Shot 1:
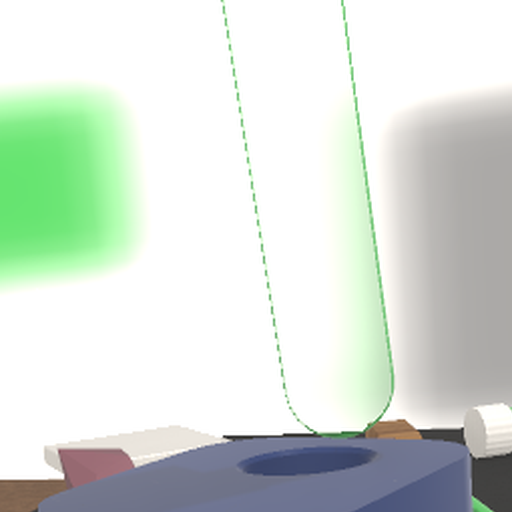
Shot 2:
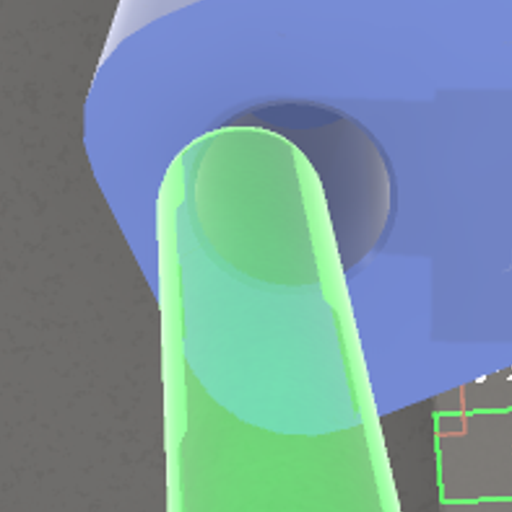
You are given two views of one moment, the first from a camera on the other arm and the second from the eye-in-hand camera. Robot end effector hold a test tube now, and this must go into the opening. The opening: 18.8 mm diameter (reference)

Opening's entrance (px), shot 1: [306, 460]
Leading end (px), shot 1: [346, 435]
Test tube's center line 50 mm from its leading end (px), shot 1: [291, 65]
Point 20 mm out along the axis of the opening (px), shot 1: [294, 319]
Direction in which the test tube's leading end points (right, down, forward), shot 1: [0.19, 0.95, 0.25]
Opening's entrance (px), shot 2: [292, 198]
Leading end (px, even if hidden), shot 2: [237, 180]
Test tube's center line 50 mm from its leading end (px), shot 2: [270, 421]
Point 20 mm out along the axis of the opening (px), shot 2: [288, 280]
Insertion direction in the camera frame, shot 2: [0.00, -0.33, 0.94]
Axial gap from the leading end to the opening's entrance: 0.3 cm
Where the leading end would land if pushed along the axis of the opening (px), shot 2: [238, 170]
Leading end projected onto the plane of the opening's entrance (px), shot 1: [347, 456]
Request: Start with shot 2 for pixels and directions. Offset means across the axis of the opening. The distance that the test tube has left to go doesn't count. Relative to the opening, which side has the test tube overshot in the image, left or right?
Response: Left
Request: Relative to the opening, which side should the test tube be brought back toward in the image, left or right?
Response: Right
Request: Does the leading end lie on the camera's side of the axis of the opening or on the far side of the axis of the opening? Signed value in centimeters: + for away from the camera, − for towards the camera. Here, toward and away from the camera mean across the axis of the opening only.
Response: -0.2
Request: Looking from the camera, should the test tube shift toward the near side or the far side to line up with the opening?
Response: Far side
